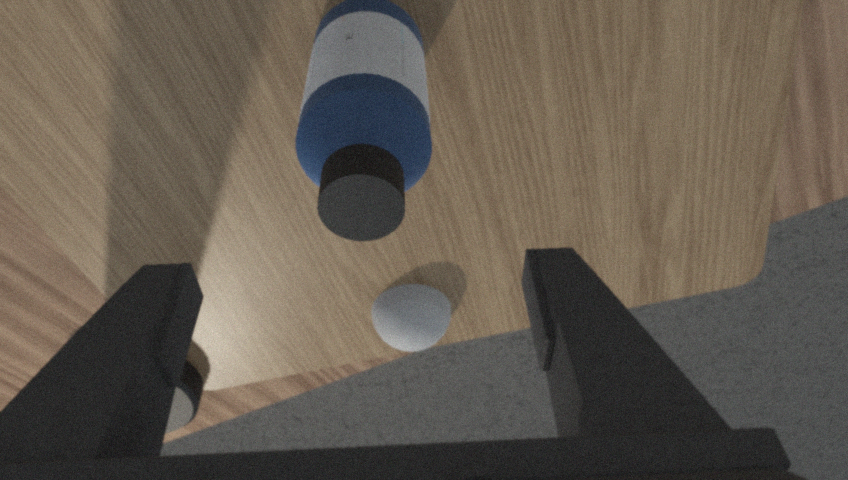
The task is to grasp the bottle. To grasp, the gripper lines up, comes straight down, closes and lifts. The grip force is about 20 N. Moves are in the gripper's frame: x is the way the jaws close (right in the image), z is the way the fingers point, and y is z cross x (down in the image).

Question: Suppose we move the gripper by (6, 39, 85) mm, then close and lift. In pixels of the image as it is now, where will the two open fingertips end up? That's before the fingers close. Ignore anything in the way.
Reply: (303, 172) and (490, 165)

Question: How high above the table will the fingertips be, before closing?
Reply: 92 mm

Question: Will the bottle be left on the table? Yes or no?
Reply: No

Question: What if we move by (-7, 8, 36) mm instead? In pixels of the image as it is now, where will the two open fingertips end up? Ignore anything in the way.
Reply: (211, 195) and (470, 185)

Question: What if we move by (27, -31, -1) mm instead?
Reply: (318, 143) and (711, 128)
